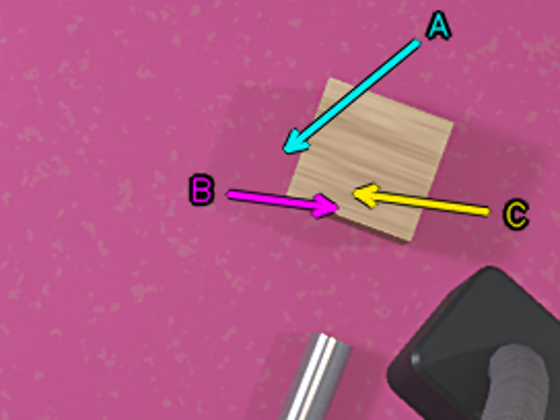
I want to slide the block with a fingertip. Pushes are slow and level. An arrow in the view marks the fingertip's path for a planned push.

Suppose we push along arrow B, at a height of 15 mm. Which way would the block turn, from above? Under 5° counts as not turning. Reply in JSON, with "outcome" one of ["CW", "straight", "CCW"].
{"outcome": "CCW"}
